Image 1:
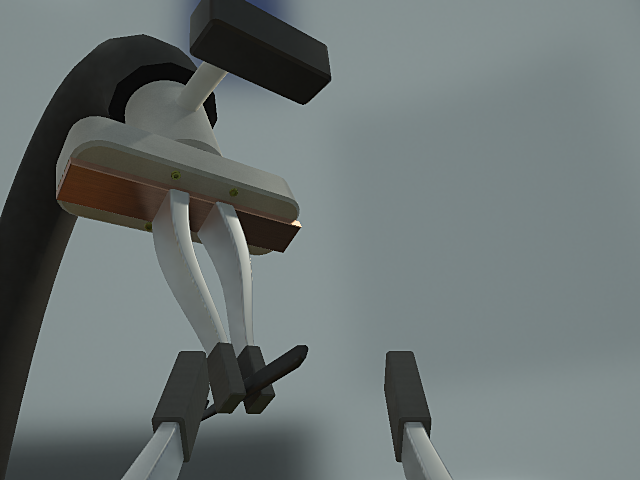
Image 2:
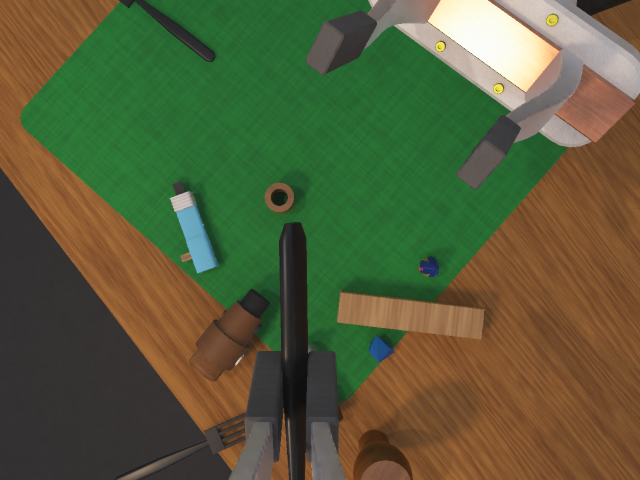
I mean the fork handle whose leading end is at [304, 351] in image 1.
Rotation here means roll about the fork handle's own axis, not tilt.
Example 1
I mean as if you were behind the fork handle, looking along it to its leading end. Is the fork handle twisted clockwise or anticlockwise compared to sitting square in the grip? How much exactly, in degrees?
28° anticlockwise
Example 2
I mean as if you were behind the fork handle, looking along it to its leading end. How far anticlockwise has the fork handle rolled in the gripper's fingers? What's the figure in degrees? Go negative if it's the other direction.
28
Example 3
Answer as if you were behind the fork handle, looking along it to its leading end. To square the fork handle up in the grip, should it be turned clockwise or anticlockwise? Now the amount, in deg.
28° clockwise
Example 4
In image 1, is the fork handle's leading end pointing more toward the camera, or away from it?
Toward
